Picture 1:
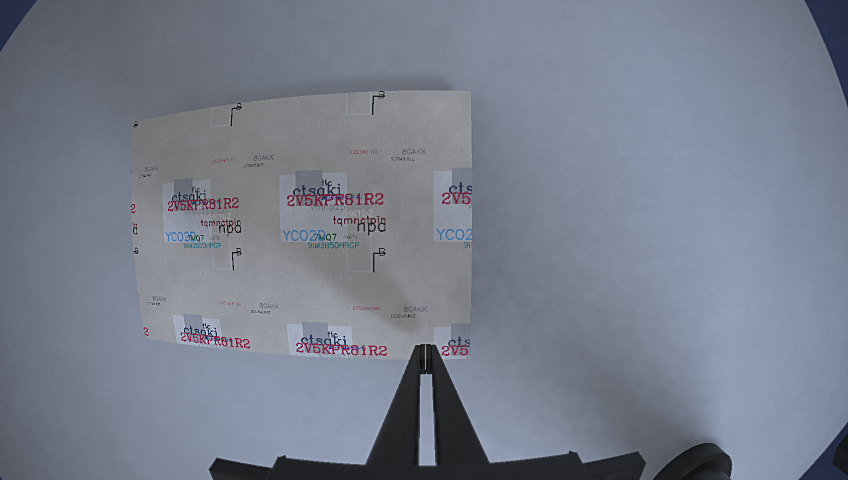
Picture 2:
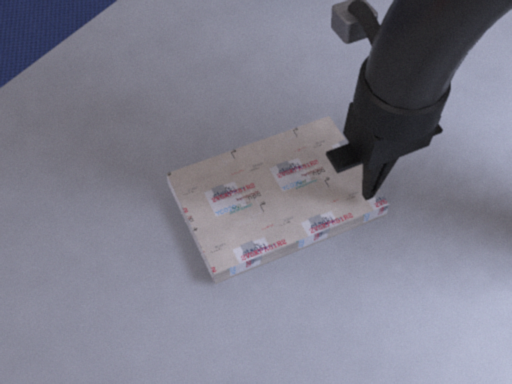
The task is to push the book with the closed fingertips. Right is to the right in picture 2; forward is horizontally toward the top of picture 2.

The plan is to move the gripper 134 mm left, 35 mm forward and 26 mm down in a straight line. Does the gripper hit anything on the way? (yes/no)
yes
